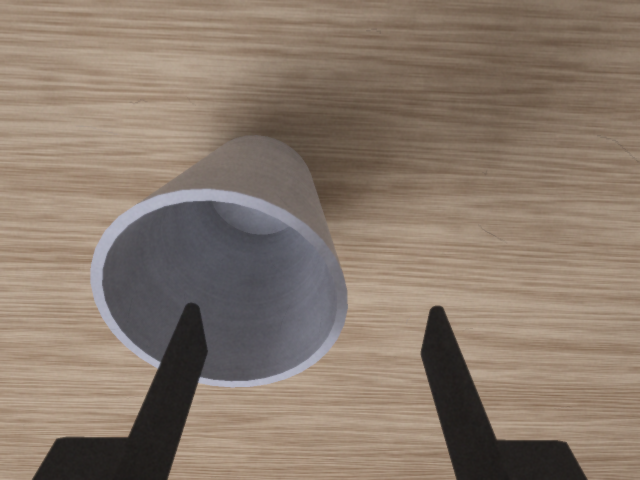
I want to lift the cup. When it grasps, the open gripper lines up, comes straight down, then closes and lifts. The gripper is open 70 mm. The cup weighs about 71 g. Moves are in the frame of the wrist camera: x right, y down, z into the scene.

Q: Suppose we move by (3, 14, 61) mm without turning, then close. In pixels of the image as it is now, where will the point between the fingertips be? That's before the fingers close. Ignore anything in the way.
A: (323, 329)

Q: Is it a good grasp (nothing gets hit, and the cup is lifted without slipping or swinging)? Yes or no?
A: No

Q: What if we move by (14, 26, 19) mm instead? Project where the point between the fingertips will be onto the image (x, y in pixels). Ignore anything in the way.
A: (352, 388)

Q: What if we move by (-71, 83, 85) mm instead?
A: (185, 446)

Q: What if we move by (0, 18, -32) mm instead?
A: (312, 437)

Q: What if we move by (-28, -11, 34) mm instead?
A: (247, 283)

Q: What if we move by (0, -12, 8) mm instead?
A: (315, 288)

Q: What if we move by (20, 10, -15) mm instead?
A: (386, 376)

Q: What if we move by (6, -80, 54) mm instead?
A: (329, 128)
